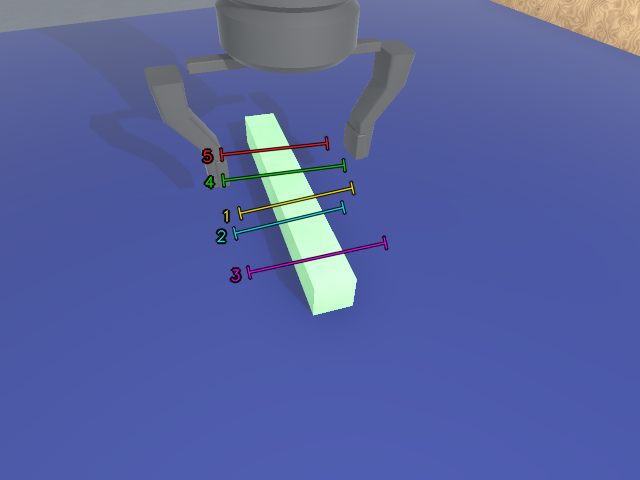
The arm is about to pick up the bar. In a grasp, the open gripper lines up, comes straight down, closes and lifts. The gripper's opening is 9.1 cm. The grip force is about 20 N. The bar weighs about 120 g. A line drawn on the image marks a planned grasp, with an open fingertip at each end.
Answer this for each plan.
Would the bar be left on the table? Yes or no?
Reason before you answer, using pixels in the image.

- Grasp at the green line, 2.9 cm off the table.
Open fingertips: (223, 180) and (344, 165)
Way in: clear.
Between the pads: nothing. They close 0.4 cm short of it.
Answer: Yes
